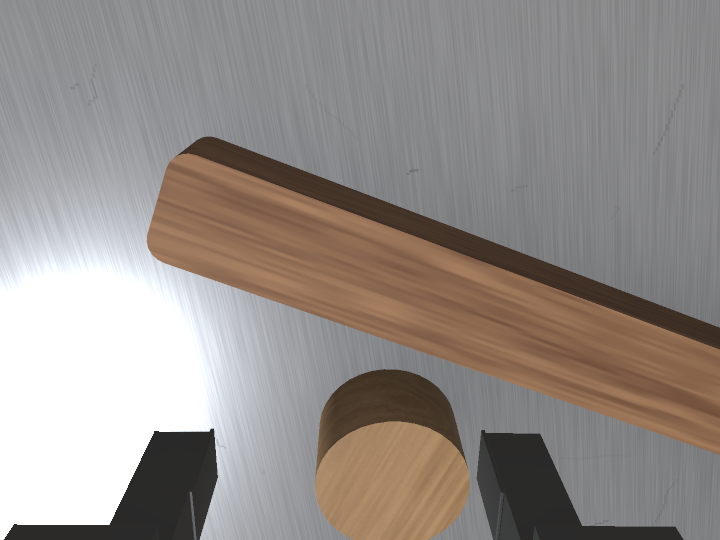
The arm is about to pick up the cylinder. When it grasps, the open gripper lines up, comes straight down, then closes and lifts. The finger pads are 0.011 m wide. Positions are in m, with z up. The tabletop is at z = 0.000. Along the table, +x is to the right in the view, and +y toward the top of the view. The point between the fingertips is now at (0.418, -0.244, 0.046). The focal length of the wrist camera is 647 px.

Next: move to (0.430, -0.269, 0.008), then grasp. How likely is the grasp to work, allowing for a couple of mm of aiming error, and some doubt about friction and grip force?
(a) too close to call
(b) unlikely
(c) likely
c

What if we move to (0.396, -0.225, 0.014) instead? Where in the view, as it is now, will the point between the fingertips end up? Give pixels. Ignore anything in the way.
(250, 296)

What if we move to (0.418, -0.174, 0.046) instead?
(344, 67)
